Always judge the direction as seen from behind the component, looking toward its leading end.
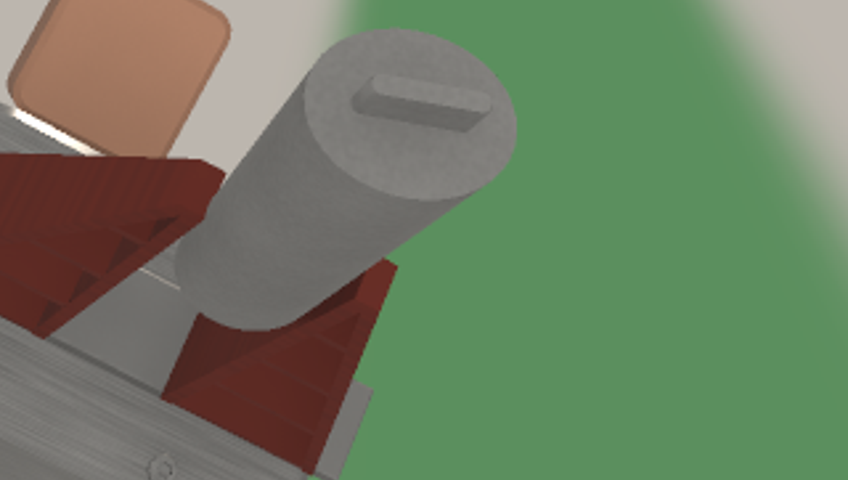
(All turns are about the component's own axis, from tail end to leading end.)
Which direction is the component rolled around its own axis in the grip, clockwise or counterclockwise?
Clockwise
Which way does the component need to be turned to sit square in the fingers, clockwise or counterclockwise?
Counterclockwise
